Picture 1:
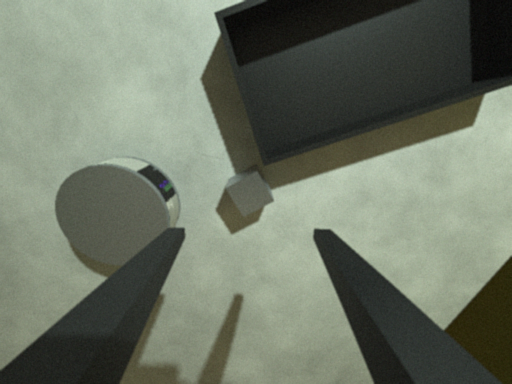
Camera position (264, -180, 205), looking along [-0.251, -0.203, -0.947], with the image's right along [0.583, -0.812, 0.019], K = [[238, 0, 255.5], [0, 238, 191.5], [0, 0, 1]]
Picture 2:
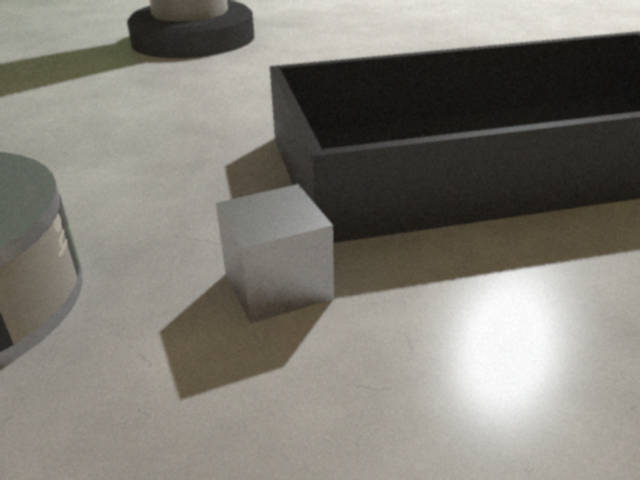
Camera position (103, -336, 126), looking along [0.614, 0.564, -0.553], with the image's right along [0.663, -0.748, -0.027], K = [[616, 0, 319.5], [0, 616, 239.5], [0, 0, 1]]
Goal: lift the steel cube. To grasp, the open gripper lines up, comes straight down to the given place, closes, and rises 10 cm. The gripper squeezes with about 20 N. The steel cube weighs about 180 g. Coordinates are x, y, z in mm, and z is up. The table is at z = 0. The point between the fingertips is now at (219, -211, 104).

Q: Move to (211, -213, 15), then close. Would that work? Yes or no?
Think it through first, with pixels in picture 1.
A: Open fingertips: (209, 189) and (282, 190)
Their height above the table: 15 mm
Way in: clear.
The fingers overlap it by 13 mm from their tips.
Width at the pads: 35 mm
Once gripped, the pads press on it about 20° from head-on.
Weight: about 180 g
Center of mass: (250, 189), 2 mm horizontally from the middle of where it's gripped
The pads can hold that.
Answer: Yes

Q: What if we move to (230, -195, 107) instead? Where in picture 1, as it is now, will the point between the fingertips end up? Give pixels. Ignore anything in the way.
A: (234, 199)

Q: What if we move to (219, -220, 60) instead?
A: (262, 207)

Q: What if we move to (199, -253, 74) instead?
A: (284, 265)

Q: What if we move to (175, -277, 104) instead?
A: (299, 347)

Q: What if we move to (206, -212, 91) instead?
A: (238, 239)

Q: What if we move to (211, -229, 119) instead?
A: (271, 283)

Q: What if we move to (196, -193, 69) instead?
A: (206, 217)

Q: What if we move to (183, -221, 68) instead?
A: (230, 253)
